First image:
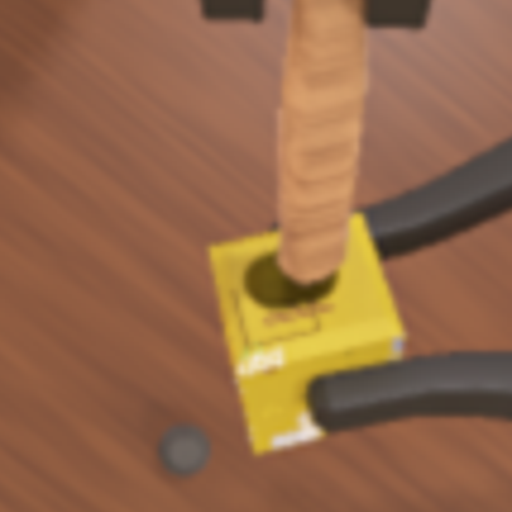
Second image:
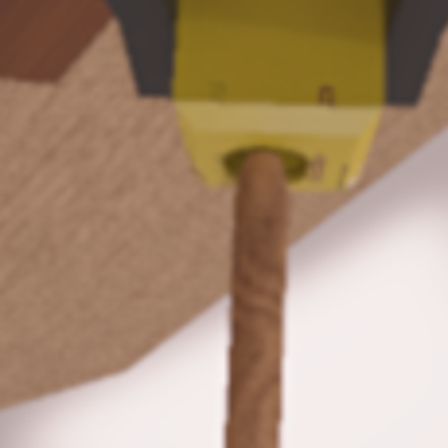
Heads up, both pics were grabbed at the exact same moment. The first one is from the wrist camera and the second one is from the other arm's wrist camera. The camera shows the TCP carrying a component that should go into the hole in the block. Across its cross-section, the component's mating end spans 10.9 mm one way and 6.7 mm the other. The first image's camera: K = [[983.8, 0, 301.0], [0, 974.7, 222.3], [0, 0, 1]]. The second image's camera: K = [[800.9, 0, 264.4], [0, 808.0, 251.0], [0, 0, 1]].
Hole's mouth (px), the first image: (291, 276)
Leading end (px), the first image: (312, 269)
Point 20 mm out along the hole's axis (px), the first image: (286, 206)
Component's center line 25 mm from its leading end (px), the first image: (318, 175)
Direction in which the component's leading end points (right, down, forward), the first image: [-0.02, 0.58, 0.82]
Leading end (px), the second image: (264, 161)
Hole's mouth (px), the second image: (265, 167)
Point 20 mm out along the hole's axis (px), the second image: (259, 315)
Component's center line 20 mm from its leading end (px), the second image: (258, 312)
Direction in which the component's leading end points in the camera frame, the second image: [0.04, -0.96, 0.28]
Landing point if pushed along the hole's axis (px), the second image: (264, 158)
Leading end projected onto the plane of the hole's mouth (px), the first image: (312, 271)
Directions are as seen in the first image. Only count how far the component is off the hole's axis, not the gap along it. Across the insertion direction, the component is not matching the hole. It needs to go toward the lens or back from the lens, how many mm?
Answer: Toward the lens, 0.9 mm.
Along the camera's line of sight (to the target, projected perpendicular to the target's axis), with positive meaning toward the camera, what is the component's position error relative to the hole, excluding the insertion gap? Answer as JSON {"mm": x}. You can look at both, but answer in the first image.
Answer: {"mm": -0.9}
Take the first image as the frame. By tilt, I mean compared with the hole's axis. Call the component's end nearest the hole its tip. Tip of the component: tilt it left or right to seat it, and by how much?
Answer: Right by 3°
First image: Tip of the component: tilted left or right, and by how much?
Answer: Left by 3°
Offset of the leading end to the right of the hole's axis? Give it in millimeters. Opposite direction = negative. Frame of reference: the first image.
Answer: 3.5
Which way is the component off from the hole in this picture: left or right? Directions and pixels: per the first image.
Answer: right
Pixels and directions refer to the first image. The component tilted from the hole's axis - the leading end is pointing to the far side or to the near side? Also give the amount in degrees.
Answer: 1° to the near side
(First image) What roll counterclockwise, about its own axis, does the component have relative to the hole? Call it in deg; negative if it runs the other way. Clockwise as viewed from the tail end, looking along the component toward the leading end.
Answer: 6
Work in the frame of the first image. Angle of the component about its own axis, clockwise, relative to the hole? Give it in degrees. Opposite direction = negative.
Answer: -6
